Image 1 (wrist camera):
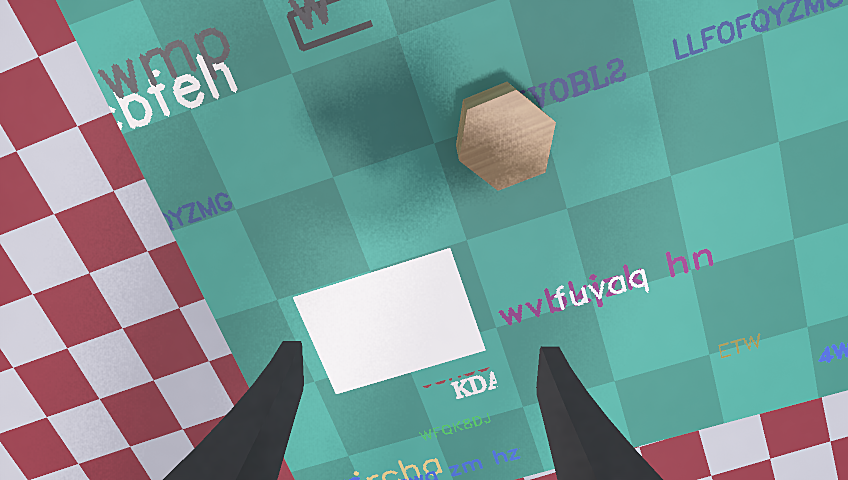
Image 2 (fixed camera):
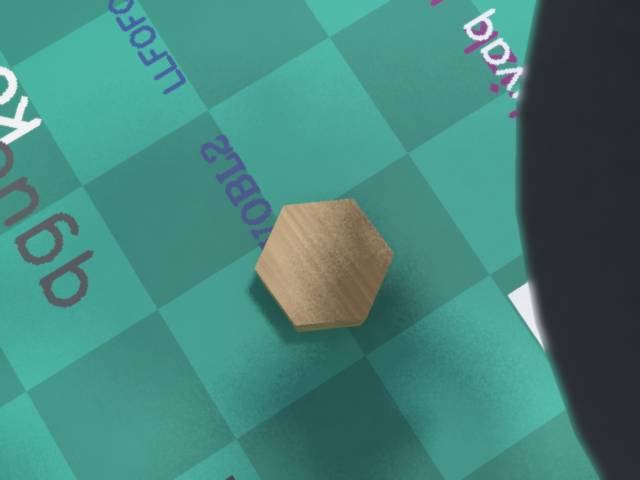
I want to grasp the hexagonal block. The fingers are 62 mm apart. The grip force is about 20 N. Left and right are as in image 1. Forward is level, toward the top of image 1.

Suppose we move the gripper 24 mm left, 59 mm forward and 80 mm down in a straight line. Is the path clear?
Yes
